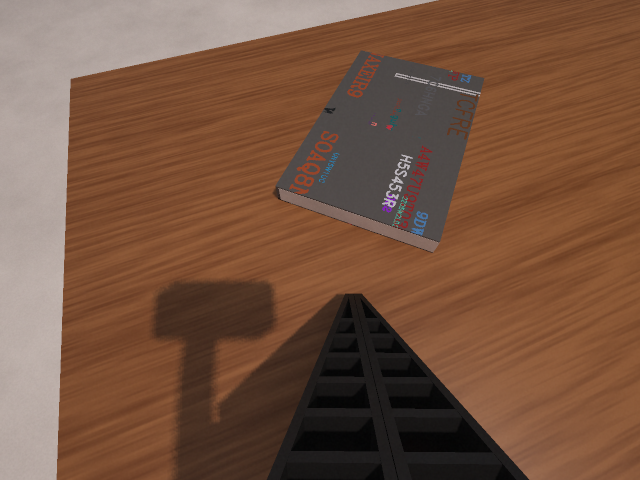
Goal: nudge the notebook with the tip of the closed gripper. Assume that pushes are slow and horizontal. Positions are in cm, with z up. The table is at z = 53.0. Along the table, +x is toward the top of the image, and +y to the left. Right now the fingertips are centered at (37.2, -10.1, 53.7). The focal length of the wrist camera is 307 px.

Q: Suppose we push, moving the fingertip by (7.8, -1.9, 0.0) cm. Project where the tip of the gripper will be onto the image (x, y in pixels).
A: (377, 182)

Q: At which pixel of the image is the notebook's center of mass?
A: (390, 133)

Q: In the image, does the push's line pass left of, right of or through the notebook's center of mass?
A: Through it

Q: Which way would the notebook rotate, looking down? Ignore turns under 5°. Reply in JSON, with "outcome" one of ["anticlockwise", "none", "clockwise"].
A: {"outcome": "none"}

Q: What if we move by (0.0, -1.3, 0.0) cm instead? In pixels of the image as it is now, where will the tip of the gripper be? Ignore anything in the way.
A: (378, 306)

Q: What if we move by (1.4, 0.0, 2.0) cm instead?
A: (354, 262)

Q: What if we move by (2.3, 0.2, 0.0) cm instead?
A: (345, 264)

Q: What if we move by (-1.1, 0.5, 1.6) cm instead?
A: (346, 320)
